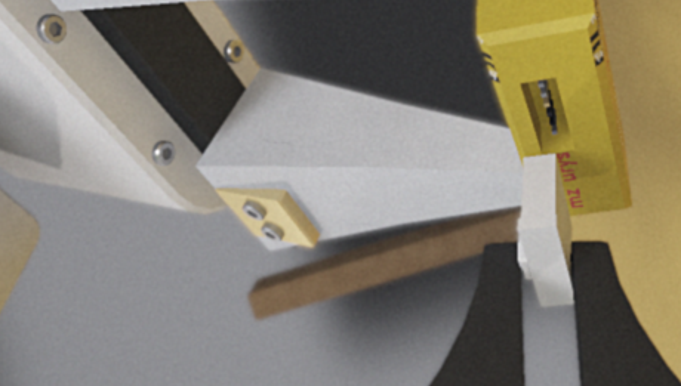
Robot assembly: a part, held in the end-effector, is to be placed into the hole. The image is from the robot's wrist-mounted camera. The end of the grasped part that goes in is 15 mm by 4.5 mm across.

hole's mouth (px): (548, 118)
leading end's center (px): (548, 191)
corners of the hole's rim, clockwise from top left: (519, 83), (555, 77), (574, 149), (542, 154)
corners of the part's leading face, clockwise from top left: (523, 156), (555, 152), (572, 223), (542, 226)
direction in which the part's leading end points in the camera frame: [0.07, -0.70, 0.71]
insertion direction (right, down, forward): [0.01, -0.79, 0.61]
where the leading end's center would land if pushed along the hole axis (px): (548, 175)
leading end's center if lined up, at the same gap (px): (549, 134)
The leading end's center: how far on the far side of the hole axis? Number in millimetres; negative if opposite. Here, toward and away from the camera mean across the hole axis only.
+13
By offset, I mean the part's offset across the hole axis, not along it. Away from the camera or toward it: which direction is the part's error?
Away from the camera.
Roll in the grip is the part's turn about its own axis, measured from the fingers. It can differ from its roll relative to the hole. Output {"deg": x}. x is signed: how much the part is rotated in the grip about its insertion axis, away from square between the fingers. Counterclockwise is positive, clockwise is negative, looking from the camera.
{"deg": 11}
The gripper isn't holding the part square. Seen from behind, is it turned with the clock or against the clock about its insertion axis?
It's turned against the clock.
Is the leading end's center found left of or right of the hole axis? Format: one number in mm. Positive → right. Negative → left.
-1
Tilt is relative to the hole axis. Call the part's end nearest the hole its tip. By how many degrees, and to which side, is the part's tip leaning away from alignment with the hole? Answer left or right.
2 degrees, right
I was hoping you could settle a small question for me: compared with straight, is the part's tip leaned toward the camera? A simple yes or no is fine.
No
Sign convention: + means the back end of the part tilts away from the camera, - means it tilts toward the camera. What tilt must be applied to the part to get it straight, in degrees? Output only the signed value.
+8
